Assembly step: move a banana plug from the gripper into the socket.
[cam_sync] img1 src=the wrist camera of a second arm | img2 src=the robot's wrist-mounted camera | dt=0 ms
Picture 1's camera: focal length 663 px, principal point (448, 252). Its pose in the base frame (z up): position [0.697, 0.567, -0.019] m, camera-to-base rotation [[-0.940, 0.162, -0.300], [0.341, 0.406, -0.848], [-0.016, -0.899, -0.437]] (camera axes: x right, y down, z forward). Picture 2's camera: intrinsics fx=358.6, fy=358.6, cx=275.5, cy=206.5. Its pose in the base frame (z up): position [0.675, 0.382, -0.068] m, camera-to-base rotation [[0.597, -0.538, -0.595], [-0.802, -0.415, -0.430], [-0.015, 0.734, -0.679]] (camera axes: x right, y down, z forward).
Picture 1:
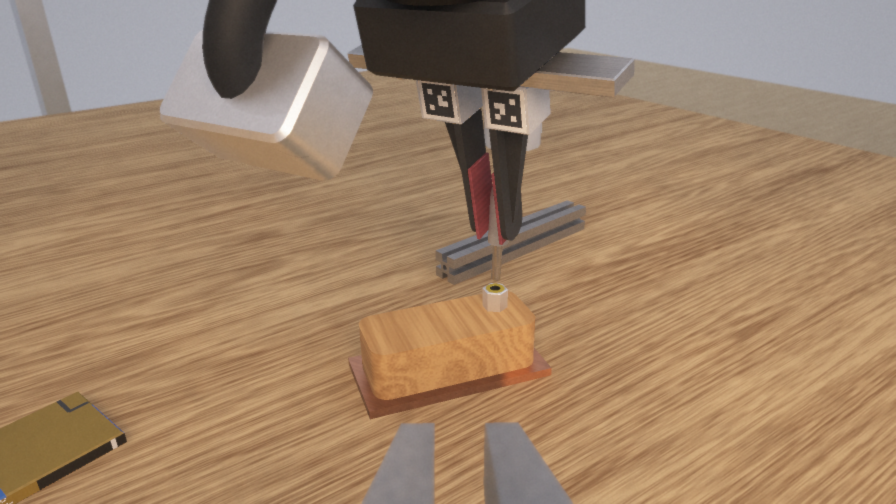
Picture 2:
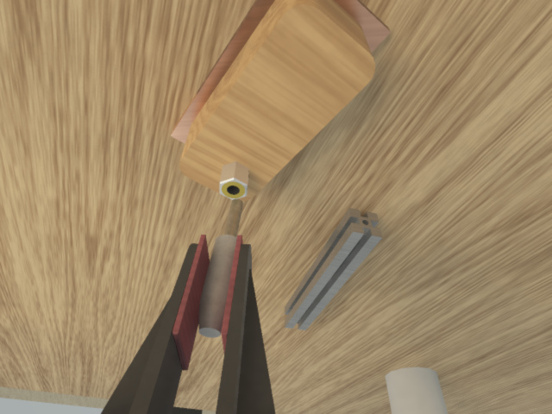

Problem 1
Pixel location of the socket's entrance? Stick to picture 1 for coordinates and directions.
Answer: (495, 288)
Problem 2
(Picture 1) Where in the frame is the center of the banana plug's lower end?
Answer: (495, 278)
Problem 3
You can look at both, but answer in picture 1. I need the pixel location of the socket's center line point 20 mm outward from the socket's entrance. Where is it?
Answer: (495, 245)
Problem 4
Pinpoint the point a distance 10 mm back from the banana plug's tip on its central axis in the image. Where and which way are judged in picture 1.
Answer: (496, 258)
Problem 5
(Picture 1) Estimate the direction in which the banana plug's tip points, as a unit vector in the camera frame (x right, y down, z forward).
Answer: [-0.02, 0.87, 0.49]
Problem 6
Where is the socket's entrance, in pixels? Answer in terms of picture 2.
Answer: (233, 190)
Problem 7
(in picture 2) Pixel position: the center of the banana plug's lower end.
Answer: (237, 201)
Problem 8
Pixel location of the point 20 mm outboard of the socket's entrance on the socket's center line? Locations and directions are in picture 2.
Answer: (226, 237)
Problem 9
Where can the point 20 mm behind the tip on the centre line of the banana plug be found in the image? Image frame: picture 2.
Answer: (227, 248)
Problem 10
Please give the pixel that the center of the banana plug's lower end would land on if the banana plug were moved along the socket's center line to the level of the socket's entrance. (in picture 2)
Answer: (238, 196)
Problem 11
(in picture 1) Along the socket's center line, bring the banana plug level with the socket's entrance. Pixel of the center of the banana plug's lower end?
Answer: (495, 284)
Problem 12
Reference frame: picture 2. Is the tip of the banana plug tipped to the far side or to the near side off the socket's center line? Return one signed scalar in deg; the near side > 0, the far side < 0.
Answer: -1
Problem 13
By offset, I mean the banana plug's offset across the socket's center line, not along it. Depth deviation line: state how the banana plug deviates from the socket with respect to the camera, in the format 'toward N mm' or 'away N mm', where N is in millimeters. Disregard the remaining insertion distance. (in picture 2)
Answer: away 3 mm
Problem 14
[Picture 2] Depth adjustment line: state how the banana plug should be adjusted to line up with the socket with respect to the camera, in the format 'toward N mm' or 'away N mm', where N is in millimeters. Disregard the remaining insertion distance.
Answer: toward 3 mm
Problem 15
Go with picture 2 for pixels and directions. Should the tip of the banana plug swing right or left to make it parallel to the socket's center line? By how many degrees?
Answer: left, 4°
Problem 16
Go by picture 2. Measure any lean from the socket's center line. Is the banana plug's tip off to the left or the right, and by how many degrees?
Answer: The right, 4°
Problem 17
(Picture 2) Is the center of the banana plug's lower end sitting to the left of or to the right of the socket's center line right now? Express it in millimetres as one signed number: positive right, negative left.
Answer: +2
